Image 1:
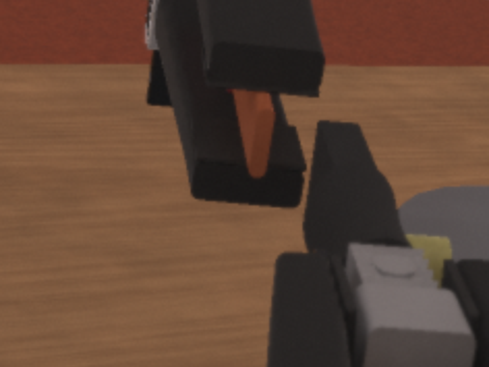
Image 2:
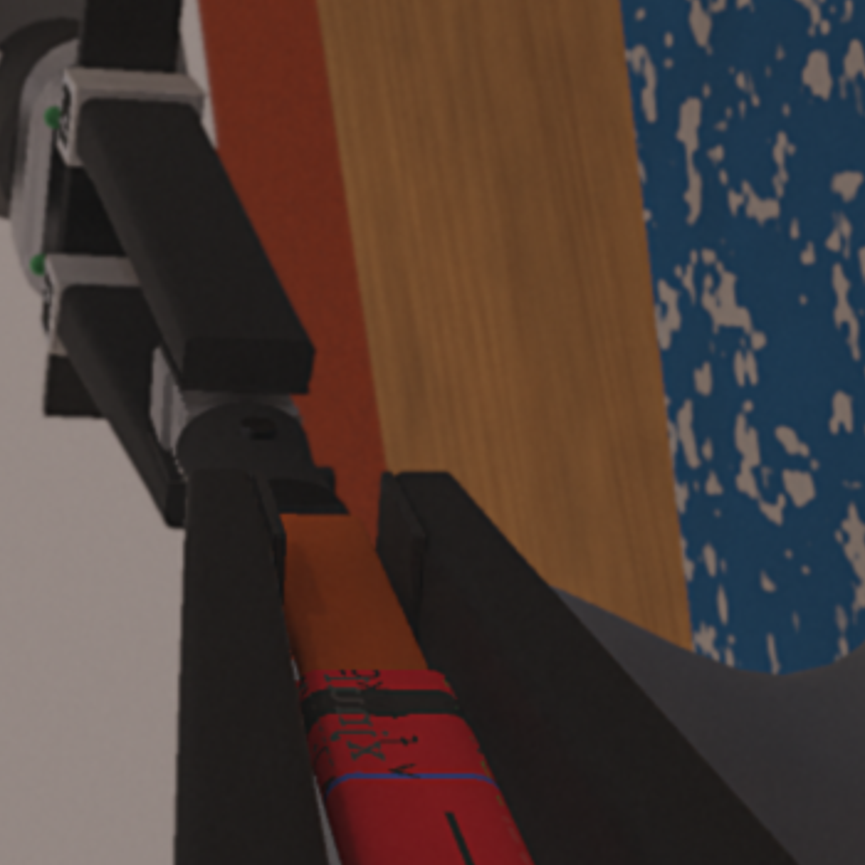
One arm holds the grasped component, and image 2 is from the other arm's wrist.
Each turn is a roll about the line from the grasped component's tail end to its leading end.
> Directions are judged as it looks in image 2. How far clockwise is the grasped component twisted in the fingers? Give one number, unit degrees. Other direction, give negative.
-3
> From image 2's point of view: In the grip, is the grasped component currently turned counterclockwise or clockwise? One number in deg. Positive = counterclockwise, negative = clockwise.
+3
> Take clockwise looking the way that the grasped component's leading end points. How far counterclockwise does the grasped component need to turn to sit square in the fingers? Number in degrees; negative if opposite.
+3
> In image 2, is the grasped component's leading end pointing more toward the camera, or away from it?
Toward
